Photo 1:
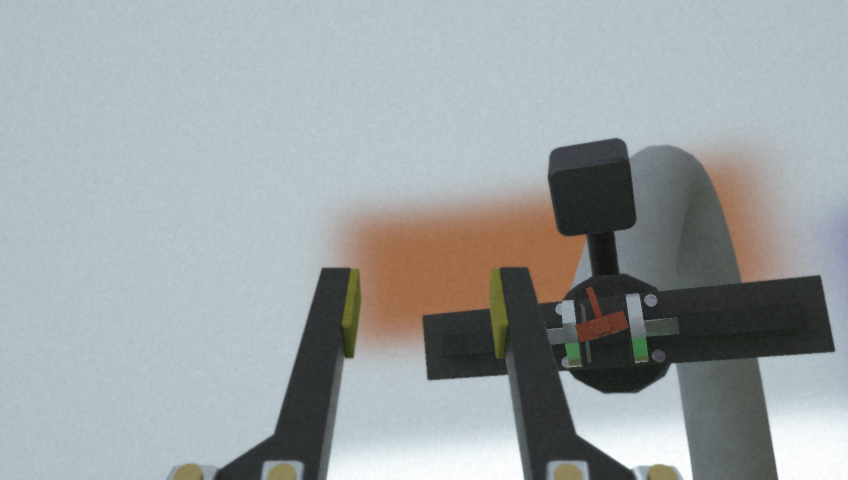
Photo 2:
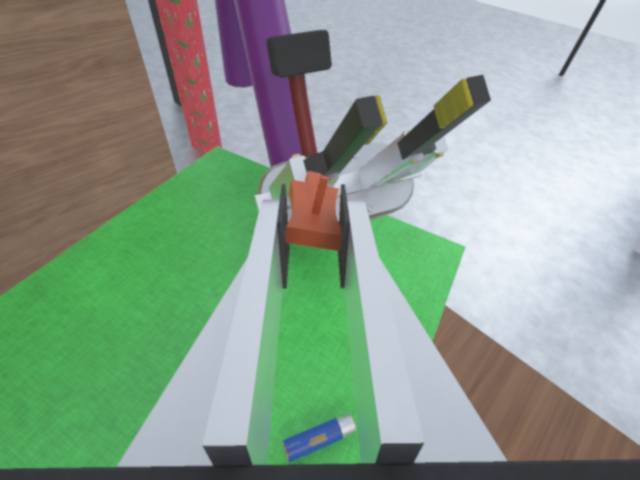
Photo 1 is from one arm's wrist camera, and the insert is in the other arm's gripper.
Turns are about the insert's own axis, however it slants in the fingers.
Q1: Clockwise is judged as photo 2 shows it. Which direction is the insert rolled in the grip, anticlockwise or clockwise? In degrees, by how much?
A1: clockwise, 12 degrees
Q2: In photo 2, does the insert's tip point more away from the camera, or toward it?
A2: away
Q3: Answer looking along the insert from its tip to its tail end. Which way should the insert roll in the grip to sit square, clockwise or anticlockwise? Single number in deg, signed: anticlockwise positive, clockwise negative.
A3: -12
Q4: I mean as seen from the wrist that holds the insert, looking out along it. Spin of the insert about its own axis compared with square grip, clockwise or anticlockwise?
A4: clockwise
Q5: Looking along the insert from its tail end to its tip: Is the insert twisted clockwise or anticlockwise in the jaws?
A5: clockwise
